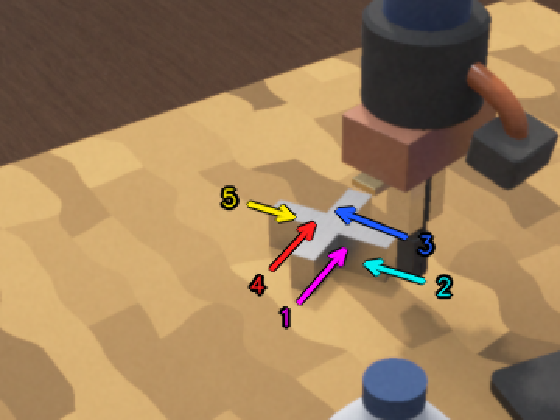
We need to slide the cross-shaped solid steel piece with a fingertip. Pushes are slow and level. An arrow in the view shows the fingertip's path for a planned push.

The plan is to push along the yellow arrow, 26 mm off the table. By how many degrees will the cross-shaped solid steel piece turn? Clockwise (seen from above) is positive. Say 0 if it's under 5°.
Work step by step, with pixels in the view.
The push goes from [249, 204] to [292, 216].
In the view, it goes mostly right.
The center of mass is at [332, 240]. Projected to the push's height, it's at [332, 228].
The push's line passes through the center of mass.
Pushing right, through the center of mass, slides it with almost no turn.
Answer: 0
